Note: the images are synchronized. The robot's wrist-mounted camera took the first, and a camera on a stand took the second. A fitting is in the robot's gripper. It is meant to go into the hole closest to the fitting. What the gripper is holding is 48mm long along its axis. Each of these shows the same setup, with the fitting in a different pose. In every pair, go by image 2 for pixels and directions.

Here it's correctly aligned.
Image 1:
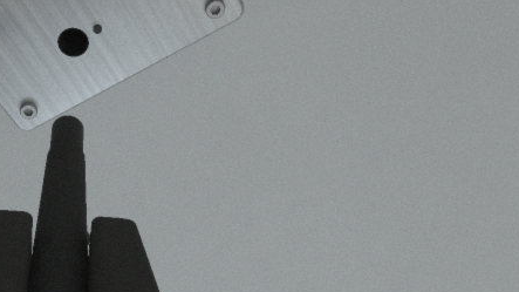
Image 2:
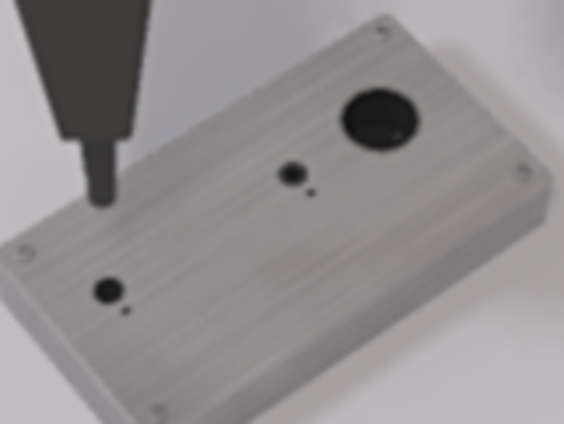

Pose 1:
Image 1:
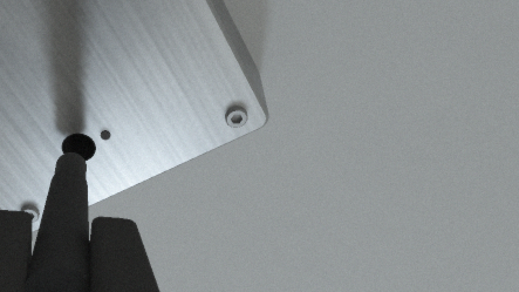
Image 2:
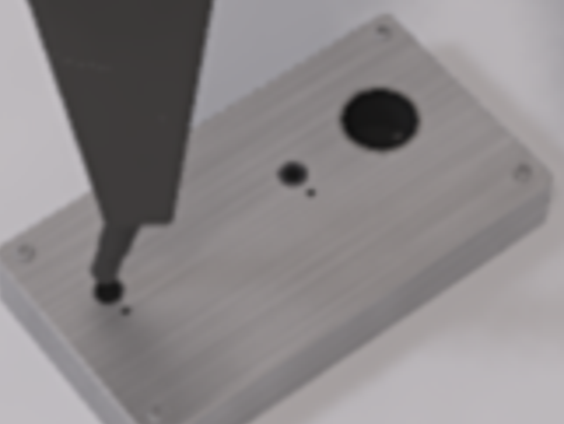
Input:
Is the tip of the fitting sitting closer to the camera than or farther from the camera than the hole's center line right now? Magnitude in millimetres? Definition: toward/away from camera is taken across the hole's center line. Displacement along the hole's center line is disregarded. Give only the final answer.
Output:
1 mm farther

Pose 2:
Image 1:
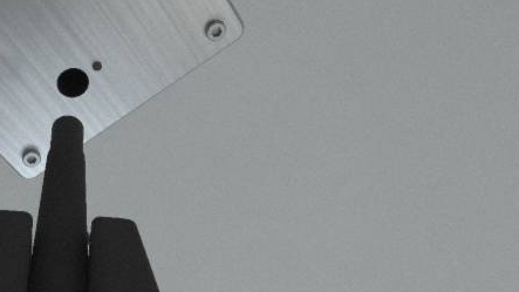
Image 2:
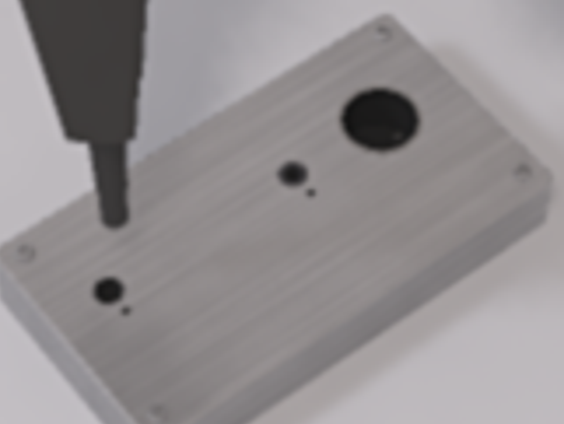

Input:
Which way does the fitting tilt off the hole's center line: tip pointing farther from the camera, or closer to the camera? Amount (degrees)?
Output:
8 degrees closer

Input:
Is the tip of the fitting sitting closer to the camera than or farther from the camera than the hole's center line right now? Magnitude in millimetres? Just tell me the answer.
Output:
3 mm farther

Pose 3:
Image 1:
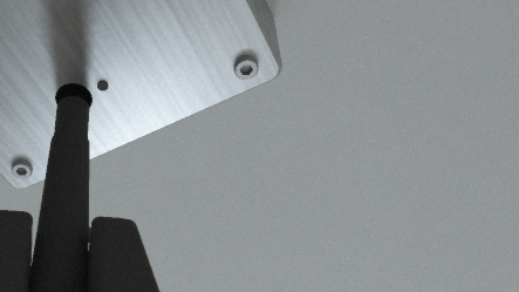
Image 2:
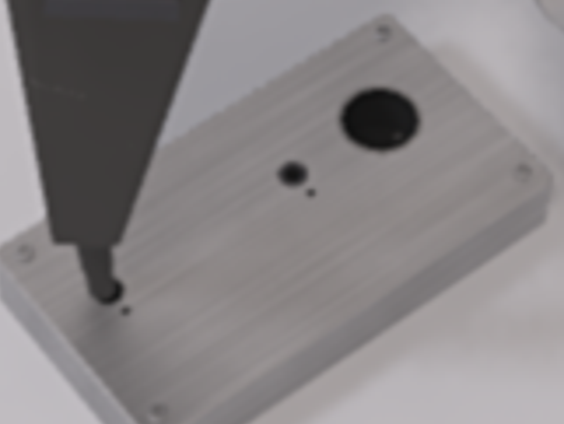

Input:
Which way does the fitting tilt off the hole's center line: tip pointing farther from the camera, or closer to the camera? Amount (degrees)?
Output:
1 degree farther
